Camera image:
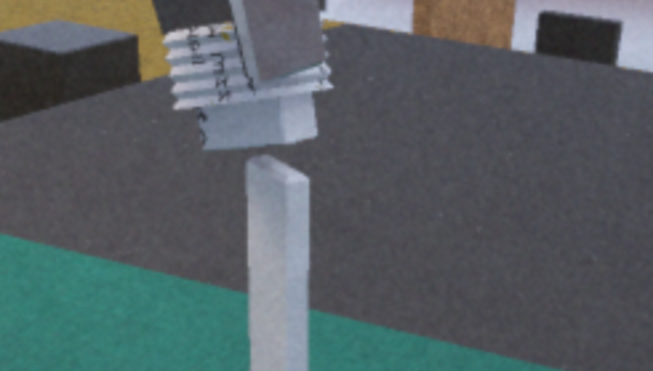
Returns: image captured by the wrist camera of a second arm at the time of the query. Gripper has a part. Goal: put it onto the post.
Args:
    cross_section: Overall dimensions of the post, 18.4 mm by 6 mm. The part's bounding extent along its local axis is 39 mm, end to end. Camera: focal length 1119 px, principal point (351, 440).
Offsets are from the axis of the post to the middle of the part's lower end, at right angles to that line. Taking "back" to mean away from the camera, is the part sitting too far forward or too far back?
too far back

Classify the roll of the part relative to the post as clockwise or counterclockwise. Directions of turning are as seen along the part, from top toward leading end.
counterclockwise

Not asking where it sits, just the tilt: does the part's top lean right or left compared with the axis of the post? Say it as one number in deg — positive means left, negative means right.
8

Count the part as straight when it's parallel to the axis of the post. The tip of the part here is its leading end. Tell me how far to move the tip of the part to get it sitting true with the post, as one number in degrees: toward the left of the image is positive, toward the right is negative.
8°

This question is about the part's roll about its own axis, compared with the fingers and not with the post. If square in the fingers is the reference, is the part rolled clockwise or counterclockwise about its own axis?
counterclockwise

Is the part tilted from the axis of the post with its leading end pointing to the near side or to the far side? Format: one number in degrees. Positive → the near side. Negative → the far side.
13

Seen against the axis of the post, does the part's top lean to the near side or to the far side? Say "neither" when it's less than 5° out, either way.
far side

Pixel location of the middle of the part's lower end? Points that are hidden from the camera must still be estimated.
(260, 144)

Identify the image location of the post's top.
(277, 165)

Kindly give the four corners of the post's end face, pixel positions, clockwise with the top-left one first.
(253, 156), (267, 154), (302, 173), (287, 176)

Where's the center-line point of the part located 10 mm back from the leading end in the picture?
(253, 98)

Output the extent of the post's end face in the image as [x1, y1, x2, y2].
[253, 154, 302, 176]

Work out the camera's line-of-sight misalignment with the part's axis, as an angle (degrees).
86

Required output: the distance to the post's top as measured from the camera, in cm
26.2 cm

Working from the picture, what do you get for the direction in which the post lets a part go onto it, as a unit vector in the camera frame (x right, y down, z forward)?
[-0.03, 0.85, 0.52]

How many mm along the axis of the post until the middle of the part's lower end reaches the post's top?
3.8 mm

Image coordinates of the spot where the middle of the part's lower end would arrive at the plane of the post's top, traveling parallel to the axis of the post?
(260, 160)

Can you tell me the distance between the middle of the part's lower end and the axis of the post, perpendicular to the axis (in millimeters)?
5.1

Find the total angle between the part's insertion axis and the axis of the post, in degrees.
15
